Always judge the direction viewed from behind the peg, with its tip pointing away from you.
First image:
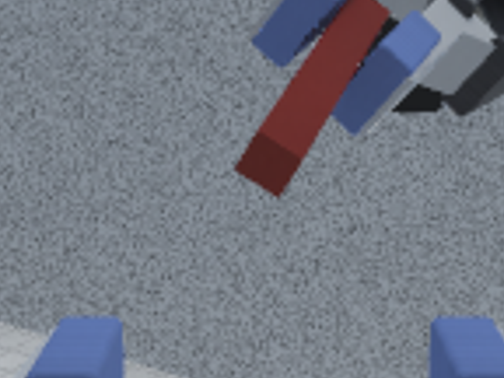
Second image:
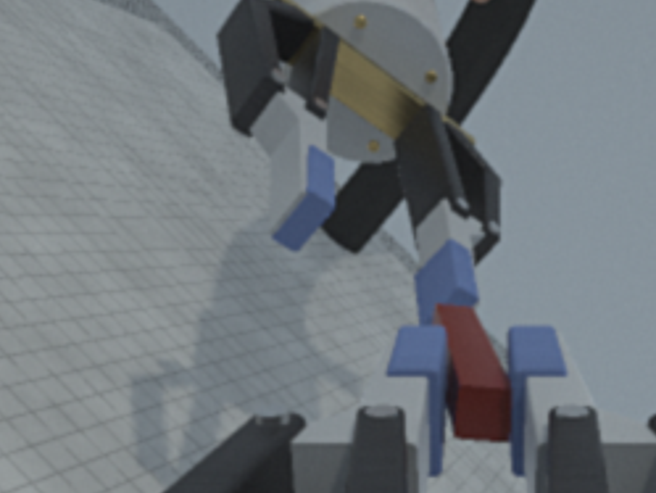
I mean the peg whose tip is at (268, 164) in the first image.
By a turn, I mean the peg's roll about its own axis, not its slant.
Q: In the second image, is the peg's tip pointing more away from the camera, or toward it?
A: away
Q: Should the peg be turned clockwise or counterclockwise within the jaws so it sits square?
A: counterclockwise
